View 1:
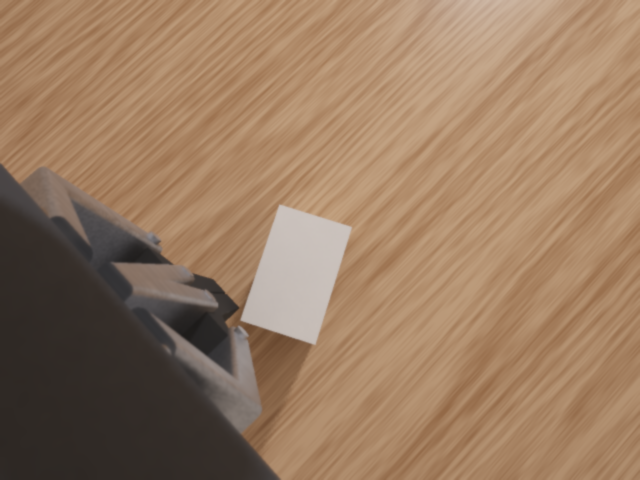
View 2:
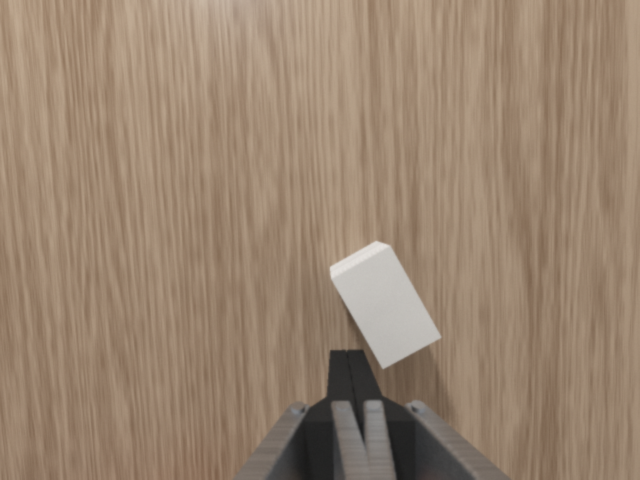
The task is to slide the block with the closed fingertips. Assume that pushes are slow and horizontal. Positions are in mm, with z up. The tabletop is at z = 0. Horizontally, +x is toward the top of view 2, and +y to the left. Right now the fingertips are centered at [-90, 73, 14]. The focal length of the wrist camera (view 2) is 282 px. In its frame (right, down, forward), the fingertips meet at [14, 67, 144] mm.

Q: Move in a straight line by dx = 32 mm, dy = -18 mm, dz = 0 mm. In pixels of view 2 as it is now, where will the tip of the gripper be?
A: [382, 309]

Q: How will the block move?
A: It slides, and turns counterclockwise by about 50° (seen from above).

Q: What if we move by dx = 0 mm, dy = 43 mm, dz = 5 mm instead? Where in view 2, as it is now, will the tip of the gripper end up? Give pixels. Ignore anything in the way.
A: [260, 376]

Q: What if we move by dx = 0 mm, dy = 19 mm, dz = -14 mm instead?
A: [311, 358]

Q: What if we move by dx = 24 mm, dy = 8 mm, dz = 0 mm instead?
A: [331, 324]
